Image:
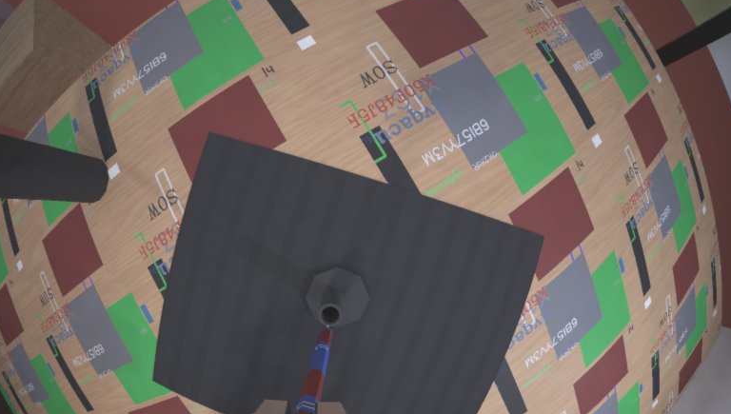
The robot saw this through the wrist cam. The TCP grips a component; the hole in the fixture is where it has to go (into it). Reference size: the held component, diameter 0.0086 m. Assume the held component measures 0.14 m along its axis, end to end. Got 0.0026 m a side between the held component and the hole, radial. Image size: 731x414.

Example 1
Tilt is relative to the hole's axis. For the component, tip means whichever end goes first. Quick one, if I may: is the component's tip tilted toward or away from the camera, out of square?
Away
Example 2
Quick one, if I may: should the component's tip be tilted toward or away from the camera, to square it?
Toward
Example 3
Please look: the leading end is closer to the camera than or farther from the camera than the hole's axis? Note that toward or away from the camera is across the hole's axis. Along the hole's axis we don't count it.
Farther
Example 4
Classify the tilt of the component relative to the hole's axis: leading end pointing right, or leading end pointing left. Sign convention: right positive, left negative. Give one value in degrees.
+2
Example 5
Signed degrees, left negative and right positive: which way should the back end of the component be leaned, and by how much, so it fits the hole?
+2°
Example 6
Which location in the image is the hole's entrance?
(330, 315)
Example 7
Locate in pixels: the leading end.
(327, 326)
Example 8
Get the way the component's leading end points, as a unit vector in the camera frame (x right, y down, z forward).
[0.05, 0.11, 0.99]
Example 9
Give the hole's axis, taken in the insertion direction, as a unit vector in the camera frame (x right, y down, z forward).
[0.03, 0.05, 1.00]
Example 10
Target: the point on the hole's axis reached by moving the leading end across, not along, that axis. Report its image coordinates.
(329, 322)
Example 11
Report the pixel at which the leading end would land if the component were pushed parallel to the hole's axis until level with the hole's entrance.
(328, 318)
